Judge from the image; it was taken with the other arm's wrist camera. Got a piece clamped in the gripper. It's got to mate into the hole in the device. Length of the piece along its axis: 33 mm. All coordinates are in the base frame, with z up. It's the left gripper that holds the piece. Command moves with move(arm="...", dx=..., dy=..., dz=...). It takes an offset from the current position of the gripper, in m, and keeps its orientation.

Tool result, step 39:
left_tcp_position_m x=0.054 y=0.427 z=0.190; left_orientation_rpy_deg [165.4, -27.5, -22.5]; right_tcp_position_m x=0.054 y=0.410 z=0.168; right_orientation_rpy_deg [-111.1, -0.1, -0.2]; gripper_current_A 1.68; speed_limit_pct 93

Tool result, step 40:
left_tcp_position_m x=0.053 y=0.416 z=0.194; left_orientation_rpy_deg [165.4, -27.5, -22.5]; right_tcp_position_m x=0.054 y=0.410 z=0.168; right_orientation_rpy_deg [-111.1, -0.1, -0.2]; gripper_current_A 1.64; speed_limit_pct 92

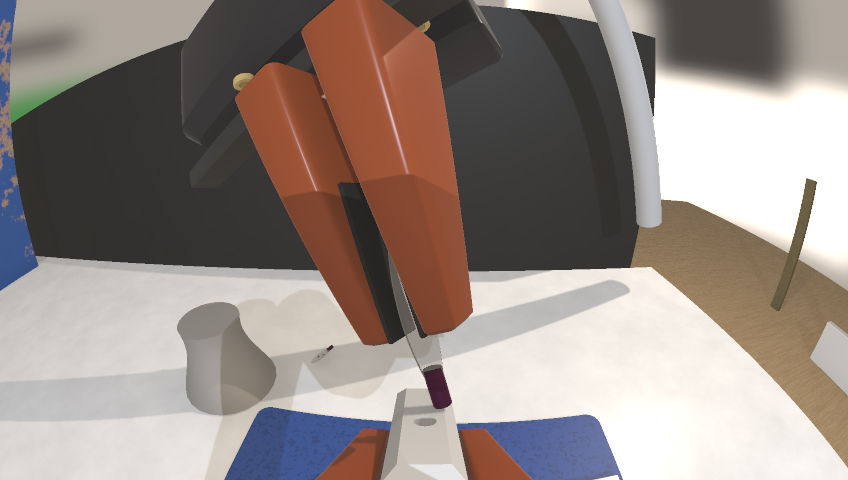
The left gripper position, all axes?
x=0.053 y=0.416 z=0.194
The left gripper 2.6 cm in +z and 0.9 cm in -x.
move(arm="left", dx=-0.009, dy=0.000, dz=0.026)
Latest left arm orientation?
[165.4, -27.5, -22.5]
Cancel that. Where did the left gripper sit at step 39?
x=0.054 y=0.427 z=0.190
